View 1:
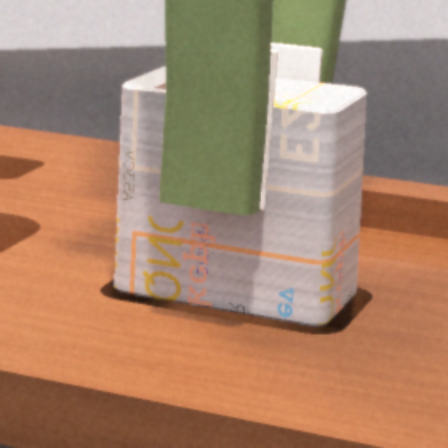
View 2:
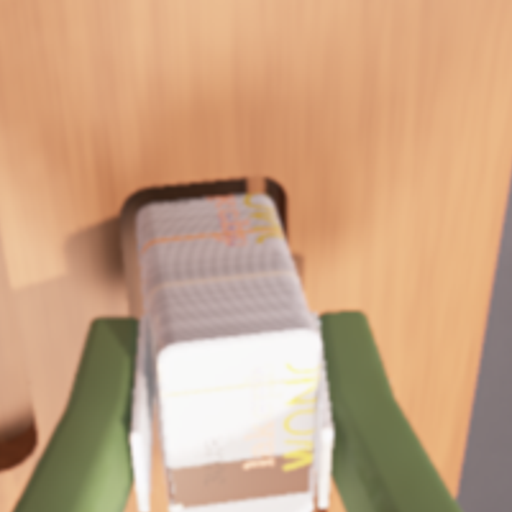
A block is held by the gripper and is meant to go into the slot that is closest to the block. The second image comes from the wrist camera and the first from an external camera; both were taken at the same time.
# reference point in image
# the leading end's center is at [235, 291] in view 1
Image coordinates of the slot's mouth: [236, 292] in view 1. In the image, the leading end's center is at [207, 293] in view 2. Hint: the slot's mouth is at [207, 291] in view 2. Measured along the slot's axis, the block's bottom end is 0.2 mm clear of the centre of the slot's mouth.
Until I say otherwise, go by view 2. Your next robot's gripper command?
It's lined up and straight, so push it straight in.
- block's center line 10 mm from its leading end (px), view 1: [238, 236]
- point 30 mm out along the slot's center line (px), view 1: [243, 127]
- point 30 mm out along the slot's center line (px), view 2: [235, 408]
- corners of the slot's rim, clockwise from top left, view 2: [116, 189], [288, 172], [284, 378], [137, 396]
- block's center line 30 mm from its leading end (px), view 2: [234, 409]
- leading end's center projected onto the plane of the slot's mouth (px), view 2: [207, 292]
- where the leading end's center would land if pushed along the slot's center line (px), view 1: [235, 292]
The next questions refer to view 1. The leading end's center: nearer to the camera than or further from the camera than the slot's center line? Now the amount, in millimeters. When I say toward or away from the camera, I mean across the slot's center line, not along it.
further, 0.1 mm
